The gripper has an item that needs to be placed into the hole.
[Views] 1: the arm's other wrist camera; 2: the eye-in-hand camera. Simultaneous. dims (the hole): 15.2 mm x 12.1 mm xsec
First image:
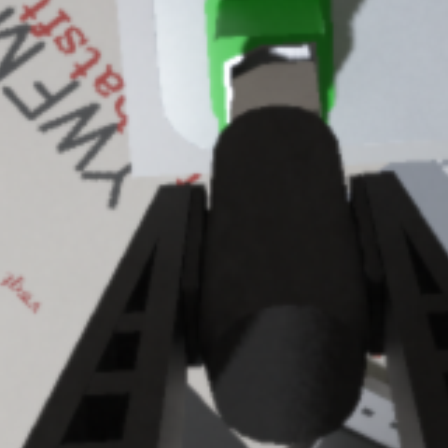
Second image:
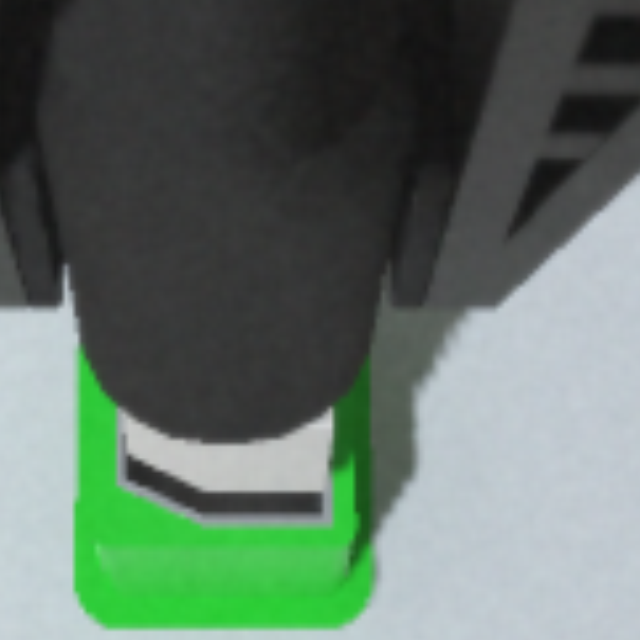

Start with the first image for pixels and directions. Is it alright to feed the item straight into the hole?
Yes. It's lined up and straight, so push it straight in.
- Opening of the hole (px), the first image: [272, 97]
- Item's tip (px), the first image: [274, 111]
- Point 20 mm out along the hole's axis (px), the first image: [275, 161]
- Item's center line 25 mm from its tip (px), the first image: [278, 199]
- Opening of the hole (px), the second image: [223, 394]
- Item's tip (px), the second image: [226, 372]
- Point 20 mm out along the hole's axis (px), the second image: [223, 305]
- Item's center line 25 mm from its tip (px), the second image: [226, 246]
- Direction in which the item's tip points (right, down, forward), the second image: [0.00, 0.31, 0.95]
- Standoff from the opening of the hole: 5.2 mm
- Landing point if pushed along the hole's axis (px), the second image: [226, 393]
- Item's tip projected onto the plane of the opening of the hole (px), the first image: [273, 97]
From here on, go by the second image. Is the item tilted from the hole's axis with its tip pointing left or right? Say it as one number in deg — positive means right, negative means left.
0.0
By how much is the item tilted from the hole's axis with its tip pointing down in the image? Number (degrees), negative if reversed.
+0.3
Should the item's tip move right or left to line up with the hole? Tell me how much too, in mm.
0.1 mm left
